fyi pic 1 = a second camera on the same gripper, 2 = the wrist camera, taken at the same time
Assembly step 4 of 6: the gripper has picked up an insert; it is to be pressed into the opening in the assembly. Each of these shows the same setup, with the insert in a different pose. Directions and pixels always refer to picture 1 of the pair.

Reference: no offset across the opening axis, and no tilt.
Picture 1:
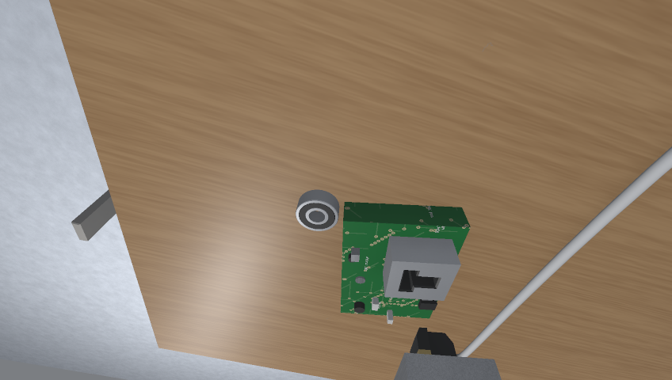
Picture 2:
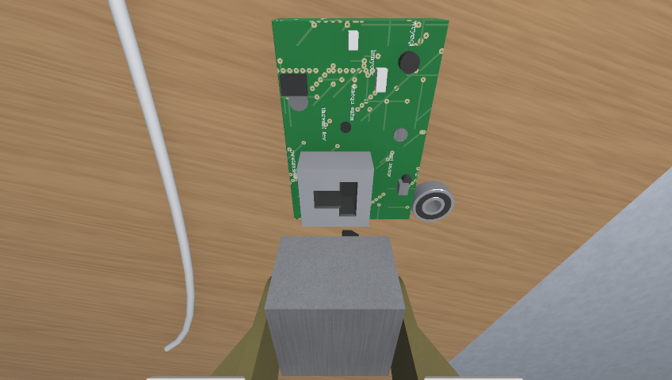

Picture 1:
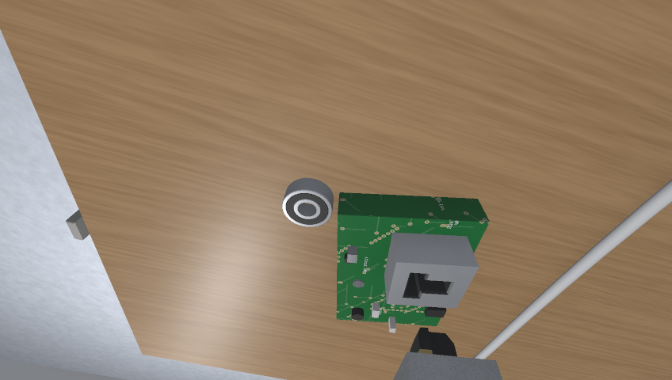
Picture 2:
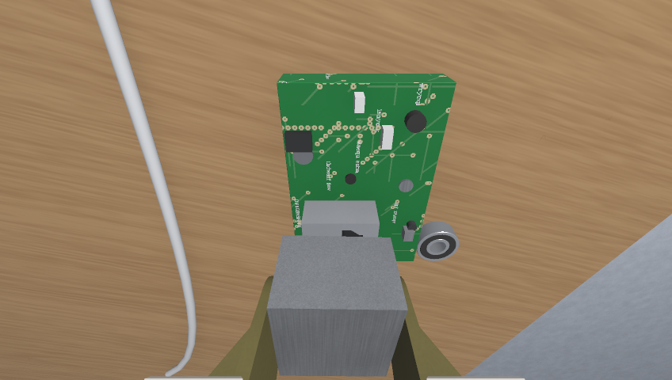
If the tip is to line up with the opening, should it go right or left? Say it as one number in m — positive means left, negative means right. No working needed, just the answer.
-0.003
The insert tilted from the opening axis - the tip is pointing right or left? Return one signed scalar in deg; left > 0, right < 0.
0
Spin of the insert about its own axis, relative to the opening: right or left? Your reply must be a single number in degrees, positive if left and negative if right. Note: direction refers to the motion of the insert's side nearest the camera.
-2
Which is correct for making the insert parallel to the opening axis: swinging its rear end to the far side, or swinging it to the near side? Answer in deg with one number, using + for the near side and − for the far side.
0
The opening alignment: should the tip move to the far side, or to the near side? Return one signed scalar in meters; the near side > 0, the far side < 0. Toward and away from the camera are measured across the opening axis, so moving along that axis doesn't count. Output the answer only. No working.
0.017
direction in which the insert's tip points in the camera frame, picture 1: [0.07, -0.62, 0.78]
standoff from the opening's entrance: 0.011 m

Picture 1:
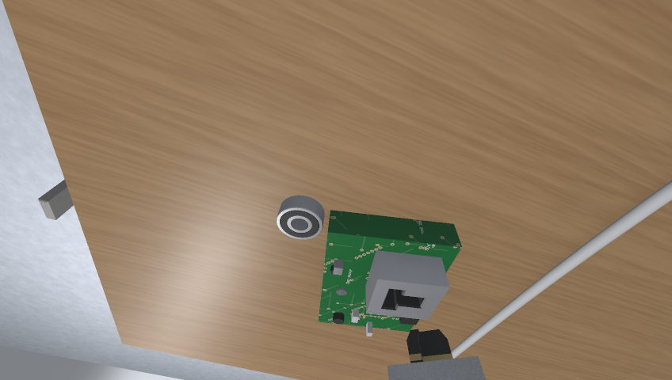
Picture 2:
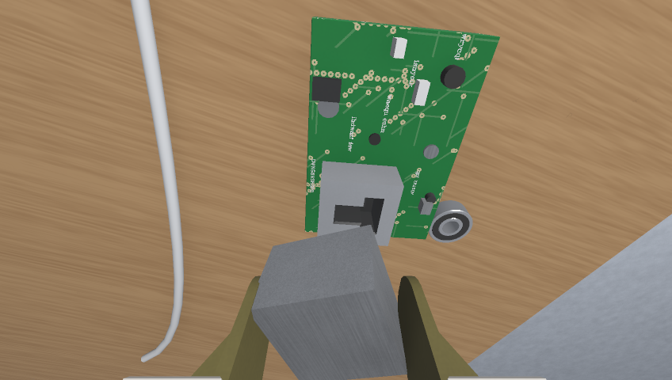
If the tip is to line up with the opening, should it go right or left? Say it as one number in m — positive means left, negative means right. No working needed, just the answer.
0.007
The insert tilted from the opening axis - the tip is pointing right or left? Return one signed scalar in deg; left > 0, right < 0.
4
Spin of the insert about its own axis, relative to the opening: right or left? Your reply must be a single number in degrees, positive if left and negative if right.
24
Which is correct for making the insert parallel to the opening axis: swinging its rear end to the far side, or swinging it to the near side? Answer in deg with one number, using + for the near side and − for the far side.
4
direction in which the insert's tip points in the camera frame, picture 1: [-0.01, -0.68, 0.73]
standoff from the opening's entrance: 0.014 m

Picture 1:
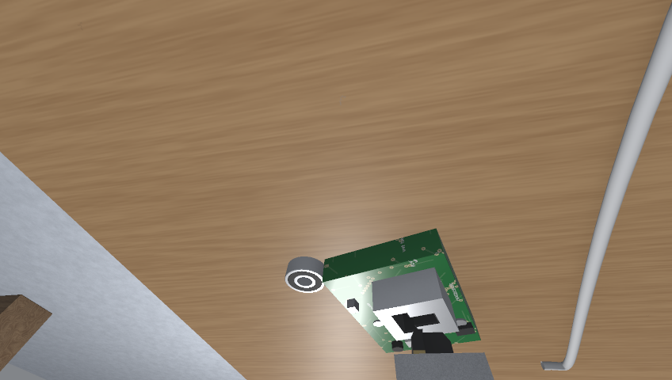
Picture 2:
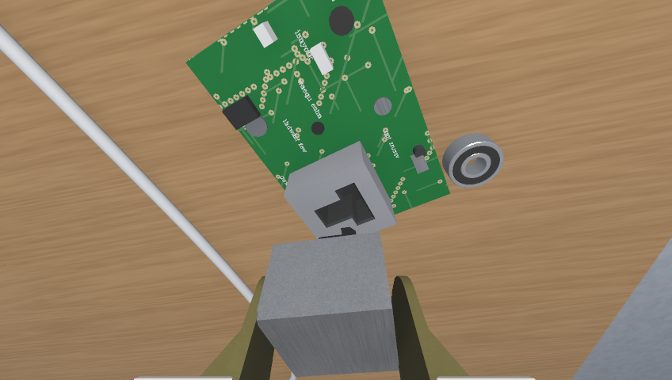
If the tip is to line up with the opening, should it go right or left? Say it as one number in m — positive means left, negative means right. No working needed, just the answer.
0.004
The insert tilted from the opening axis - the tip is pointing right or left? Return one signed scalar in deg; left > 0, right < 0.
1
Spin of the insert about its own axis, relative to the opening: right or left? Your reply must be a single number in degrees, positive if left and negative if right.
-17
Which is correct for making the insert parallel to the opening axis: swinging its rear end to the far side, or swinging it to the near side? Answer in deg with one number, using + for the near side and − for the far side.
-2
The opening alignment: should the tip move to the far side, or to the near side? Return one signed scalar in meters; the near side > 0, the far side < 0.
-0.005
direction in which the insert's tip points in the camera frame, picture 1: [0.06, -0.59, 0.81]
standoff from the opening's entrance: 0.009 m

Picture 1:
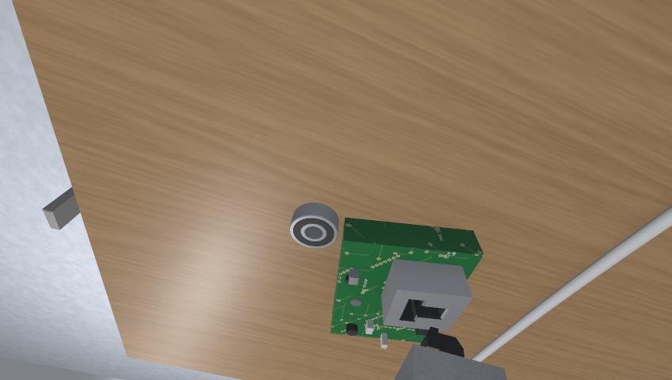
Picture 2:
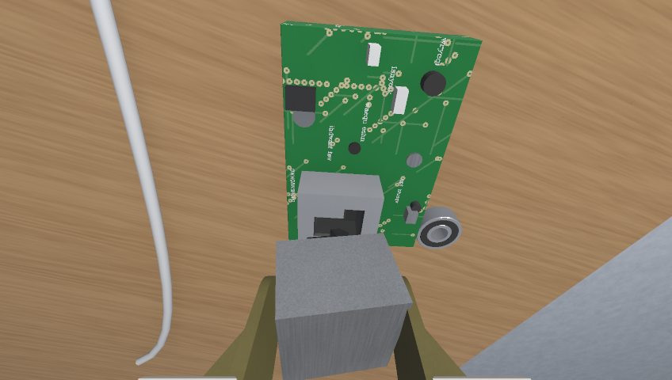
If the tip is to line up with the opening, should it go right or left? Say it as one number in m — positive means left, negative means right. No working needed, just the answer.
0.004
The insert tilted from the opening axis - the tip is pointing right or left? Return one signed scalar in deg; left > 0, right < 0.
-9
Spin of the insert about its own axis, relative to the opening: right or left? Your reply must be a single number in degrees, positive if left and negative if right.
1
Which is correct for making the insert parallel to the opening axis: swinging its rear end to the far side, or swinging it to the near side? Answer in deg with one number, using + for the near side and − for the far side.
-5
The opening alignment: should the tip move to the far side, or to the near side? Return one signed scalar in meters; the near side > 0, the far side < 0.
0.004
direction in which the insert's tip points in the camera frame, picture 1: [0.23, -0.58, 0.78]
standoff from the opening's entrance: 0.009 m

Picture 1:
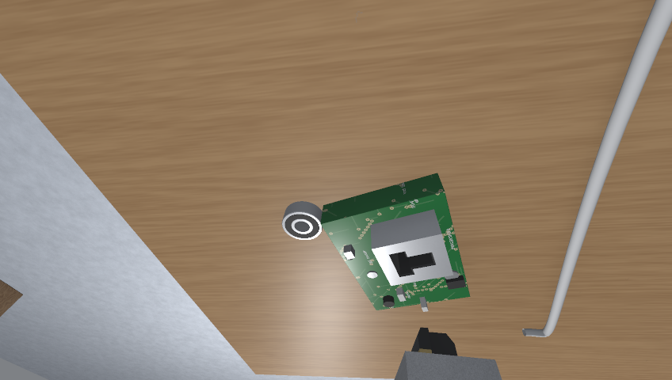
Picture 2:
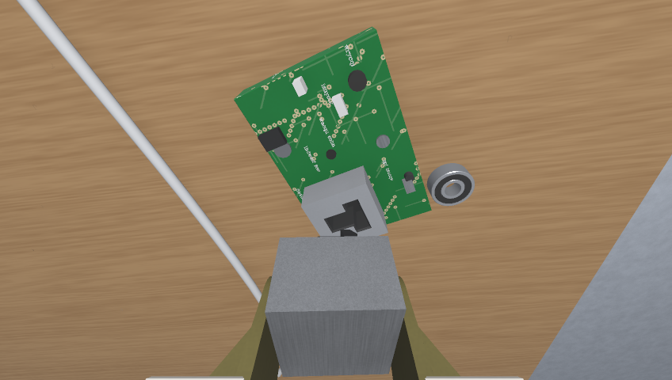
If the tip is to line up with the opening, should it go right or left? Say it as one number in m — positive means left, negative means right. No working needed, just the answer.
0.001
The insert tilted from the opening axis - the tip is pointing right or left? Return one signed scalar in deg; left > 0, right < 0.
-1
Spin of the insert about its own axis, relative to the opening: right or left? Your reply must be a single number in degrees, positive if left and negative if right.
-24
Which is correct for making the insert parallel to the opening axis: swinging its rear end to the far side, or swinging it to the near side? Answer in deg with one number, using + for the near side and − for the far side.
-1
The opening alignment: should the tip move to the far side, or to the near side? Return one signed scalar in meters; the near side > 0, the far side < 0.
0.014
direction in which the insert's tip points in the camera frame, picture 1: [0.09, -0.61, 0.79]
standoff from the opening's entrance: 0.026 m
